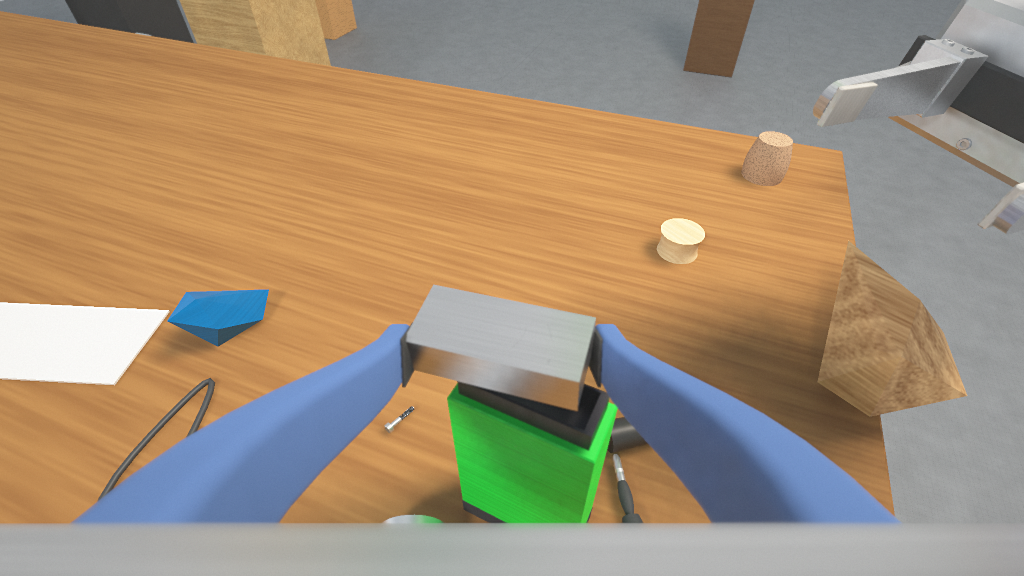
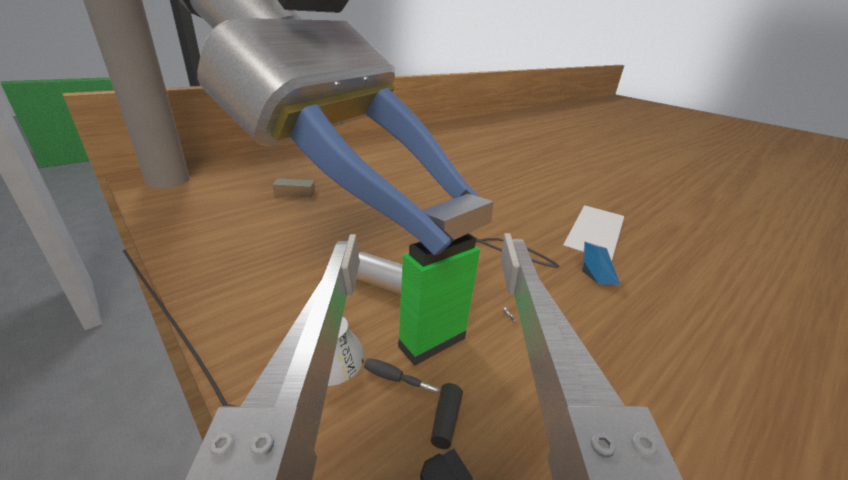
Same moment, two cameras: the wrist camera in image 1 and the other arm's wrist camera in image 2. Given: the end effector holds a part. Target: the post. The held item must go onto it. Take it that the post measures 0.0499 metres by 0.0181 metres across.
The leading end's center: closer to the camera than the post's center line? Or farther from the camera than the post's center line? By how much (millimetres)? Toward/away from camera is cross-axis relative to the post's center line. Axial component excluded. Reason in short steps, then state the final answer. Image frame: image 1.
Image 1: leading end at (504, 359), post at (532, 386)
Image 2: leading end at (456, 228), post at (443, 241)
Let g be the gap along the axis, d the offset away from image 1's camera, and s the offset to the right in image 1
s ≈ -9.9 mm
In image 1 it looks 8.2 mm out along the axis: 0.58 g + 0.82 d + 0.04 s = 8.2
In image 2 it looks 10.9 mm out along the axis: 0.86 g - 0.19 d - 0.48 s = 10.9
Solving: g = 8.2 mm, d = 4.7 mm
=> 4.7 mm farther

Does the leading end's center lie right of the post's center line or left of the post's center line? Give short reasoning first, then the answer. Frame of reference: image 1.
Leading end at (504, 359), post at (532, 386)
Gap along the axis ≈ 8.2 mm
Pushed straight on, it lands at (504, 374)
Its miss has a component of 28.5 px left
Scale that way ≈ 2.88 px/mm
Offset = 28.5 / 2.88 = 9.9 mm
=> Left

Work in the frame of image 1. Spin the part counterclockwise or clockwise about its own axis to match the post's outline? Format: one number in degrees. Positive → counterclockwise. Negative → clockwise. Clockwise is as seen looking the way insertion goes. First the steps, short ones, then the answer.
Across its leading end, its midline runs from (428, 342) to (585, 378)
Matched to the post, that would run from (434, 332) to (581, 390)
So it's rolled about 9° counterclockwise
=> -9

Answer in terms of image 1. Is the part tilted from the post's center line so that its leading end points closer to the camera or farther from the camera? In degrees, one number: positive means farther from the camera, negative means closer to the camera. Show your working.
If it were straight, the part would be seen about 38° from end-on
It's seen about 33° from end-on
Its rear end leans 38 - 33 = 5° closer to the camera, so its leading end points farther from the camera
=> 5

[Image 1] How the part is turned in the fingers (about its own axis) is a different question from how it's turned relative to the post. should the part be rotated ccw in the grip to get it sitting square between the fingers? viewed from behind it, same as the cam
yes

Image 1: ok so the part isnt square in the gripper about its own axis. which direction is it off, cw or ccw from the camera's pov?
cw

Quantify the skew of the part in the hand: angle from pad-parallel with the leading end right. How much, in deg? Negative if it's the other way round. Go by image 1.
3

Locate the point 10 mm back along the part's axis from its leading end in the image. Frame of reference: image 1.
(501, 343)

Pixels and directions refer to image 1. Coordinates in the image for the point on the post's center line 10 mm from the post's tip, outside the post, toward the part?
(533, 368)

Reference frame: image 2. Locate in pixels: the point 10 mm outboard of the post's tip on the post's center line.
(445, 229)

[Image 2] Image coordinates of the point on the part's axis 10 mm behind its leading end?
(457, 215)

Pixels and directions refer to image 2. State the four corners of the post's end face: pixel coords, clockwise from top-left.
(409, 244), (460, 227), (476, 238), (424, 256)

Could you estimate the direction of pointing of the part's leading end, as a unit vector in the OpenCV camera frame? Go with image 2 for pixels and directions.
[-0.02, 0.90, 0.44]

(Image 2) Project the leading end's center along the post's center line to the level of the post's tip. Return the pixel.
(455, 237)

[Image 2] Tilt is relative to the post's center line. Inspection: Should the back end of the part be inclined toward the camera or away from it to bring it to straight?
The back end should be inclined 5° toward the camera.

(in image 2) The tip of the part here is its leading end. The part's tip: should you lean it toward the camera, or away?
away
